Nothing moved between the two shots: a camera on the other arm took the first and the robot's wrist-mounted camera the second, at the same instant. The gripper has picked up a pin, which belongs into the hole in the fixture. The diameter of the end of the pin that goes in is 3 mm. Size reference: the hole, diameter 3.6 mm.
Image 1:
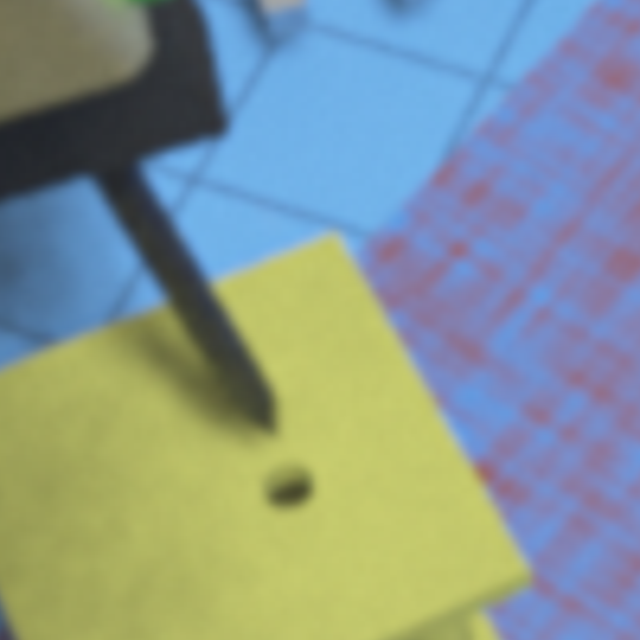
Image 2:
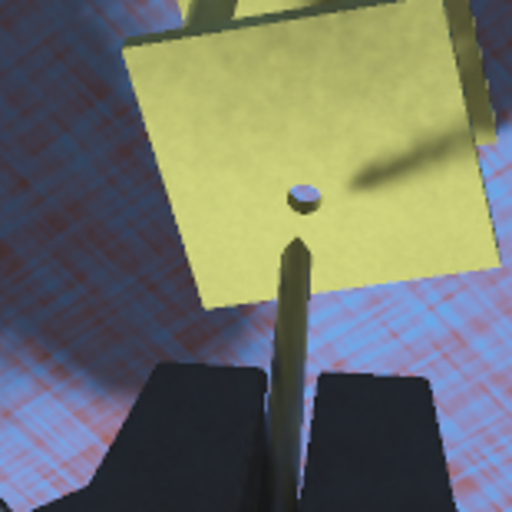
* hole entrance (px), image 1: [288, 486]
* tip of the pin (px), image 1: [276, 435]
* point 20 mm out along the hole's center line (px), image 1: [248, 326]
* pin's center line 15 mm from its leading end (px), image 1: [200, 311]
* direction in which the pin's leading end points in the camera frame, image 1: [0.15, 0.52, 0.84]
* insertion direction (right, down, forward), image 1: [-0.04, 0.52, 0.85]
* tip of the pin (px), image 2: [297, 238]
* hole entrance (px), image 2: [304, 199]
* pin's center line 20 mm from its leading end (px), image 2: [290, 333]
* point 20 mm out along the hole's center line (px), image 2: [286, 319]
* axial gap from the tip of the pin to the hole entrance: 7 mm
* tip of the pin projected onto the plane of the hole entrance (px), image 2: [303, 199]
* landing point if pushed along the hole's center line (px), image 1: [288, 487]

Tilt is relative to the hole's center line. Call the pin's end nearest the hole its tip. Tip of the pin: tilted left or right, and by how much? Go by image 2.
Left by 2°

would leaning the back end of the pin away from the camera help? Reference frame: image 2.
yes

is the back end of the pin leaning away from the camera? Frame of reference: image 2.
no

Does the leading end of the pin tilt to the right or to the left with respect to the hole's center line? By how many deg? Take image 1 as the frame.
10° right

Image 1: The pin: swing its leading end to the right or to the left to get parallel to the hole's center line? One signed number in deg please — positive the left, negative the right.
+10

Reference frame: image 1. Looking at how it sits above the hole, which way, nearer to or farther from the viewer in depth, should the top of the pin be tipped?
Toward the viewer

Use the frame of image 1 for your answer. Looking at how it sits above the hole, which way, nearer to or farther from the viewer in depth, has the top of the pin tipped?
Away from the viewer
